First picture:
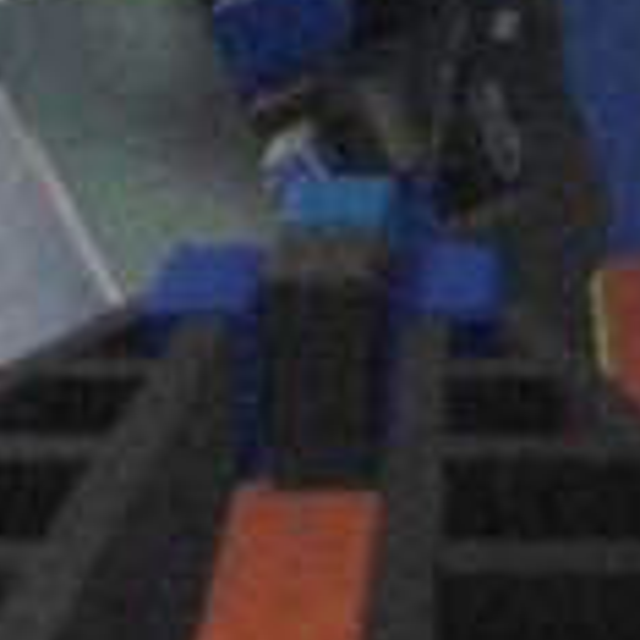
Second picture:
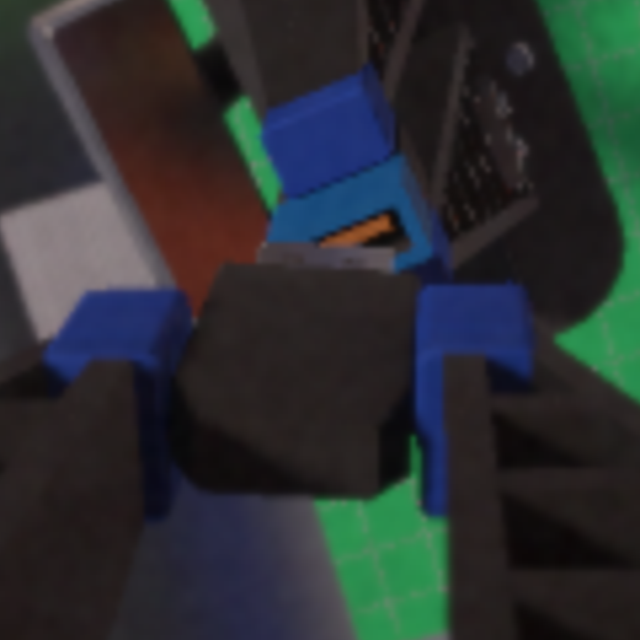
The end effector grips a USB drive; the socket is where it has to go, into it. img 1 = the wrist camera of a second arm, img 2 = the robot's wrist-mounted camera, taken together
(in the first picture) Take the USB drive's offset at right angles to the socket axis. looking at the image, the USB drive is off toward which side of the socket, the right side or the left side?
the left side

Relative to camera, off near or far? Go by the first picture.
Far

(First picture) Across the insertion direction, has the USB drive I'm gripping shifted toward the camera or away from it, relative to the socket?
It has shifted away from the camera.

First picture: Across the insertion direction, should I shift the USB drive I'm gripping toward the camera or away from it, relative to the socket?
I should shift it toward the camera.

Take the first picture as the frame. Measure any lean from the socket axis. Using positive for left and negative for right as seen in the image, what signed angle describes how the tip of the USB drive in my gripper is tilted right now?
-2°

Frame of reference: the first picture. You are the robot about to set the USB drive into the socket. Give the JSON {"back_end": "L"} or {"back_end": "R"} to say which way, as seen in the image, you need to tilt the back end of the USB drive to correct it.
{"back_end": "R"}
